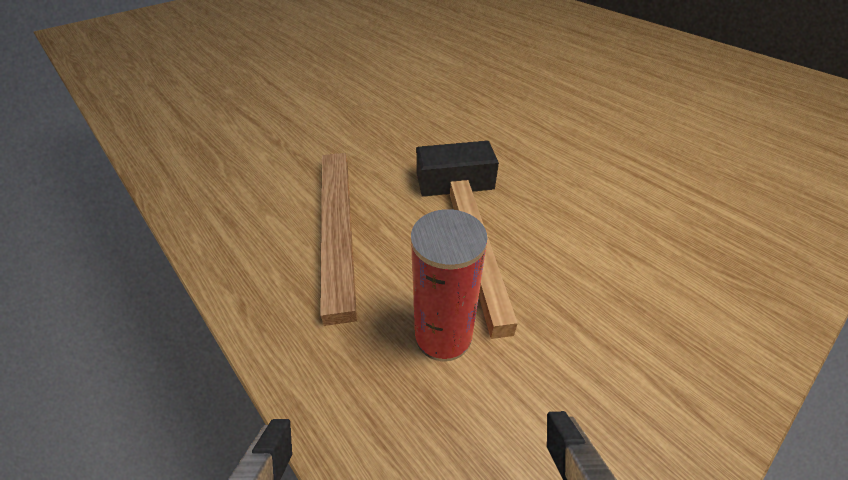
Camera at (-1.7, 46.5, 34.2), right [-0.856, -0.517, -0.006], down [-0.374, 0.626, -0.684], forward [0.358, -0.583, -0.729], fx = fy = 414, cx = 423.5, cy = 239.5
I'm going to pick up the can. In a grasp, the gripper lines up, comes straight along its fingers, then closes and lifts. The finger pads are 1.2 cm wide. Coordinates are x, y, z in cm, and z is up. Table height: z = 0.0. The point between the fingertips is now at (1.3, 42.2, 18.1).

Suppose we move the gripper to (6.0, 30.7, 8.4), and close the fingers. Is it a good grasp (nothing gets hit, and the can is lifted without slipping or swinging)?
No.

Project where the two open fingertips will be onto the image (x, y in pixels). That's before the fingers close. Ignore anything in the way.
(384, 306) and (511, 303)

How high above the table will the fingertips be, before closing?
8.4 cm

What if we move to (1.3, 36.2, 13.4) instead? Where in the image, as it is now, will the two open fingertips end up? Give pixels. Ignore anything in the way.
(391, 366) and (566, 362)

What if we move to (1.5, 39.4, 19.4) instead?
(329, 358) and (571, 351)

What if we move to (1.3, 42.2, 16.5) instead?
(300, 450) and (536, 443)

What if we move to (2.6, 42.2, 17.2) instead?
(271, 425) and (508, 419)

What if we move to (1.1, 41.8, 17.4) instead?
(305, 438) and (549, 431)

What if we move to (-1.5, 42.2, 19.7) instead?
(344, 467) and (640, 459)

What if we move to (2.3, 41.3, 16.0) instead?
(299, 420) and (519, 414)
